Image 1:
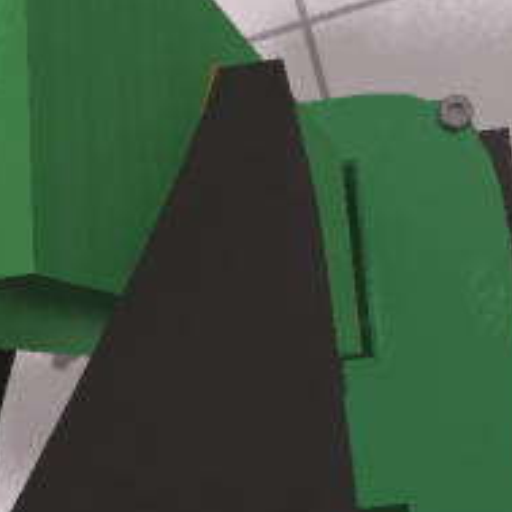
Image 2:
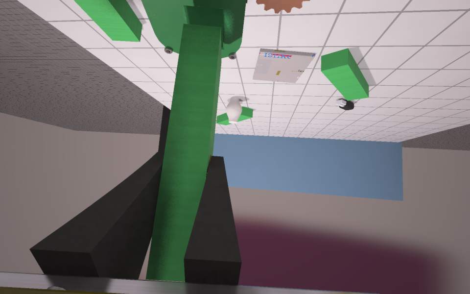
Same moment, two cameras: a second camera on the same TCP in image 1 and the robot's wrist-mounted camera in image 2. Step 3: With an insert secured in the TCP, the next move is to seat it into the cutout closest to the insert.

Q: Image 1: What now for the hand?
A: It's lined up and straight, so slide it straight in.
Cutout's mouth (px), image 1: (300, 266)
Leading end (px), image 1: (287, 259)
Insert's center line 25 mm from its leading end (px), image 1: (250, 239)
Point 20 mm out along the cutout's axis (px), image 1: (274, 253)
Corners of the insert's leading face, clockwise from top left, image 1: (216, 170), (341, 153), (362, 354), (230, 370)
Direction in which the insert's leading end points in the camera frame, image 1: [0.13, 0.28, 0.95]
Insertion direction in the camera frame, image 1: [0.13, 0.27, 0.95]
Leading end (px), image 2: (204, 44)
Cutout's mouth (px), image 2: (206, 30)
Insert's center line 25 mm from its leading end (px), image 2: (200, 81)
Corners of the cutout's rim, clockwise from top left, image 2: (185, 6), (222, 10), (222, 48), (193, 45)
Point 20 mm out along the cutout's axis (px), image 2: (203, 57)
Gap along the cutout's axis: 10.9 mm
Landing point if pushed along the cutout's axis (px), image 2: (206, 30)
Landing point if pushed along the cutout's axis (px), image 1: (300, 266)
